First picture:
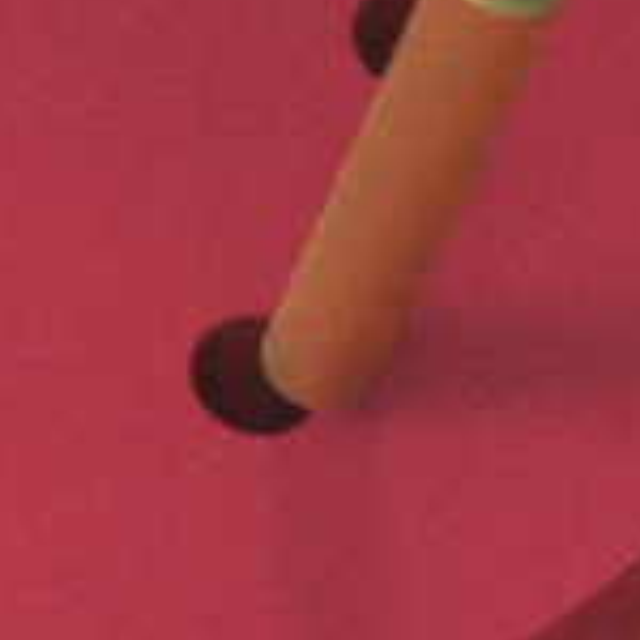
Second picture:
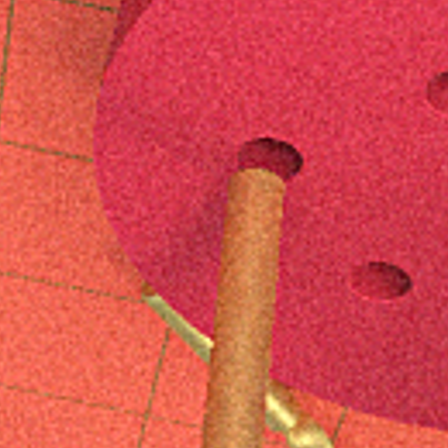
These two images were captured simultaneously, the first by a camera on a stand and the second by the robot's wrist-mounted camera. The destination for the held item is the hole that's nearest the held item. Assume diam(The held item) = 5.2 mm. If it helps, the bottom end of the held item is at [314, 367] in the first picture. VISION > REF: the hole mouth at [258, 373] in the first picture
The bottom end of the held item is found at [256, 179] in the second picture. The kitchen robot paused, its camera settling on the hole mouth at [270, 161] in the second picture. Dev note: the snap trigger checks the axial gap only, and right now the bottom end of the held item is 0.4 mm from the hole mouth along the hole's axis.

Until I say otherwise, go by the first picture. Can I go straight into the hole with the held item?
No. Tilt the held item's back end 4 degrees left and 7 degrees closer to the camera, pivoting on its leading end. Move the held item 2.3 mm left and 0.9 mm closer to the camera. Then slide it straight in.
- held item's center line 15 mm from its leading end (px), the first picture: [401, 185]
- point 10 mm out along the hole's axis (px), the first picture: [290, 272]
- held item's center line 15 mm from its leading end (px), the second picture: [243, 326]
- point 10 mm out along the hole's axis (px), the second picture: [259, 248]
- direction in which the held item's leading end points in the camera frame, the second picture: [0.11, -0.73, 0.68]
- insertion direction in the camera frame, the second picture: [0.13, -0.62, 0.77]
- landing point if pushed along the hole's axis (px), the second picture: [257, 175]
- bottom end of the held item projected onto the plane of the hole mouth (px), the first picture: [313, 371]

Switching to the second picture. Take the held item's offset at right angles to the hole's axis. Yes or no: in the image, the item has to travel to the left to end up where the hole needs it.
No
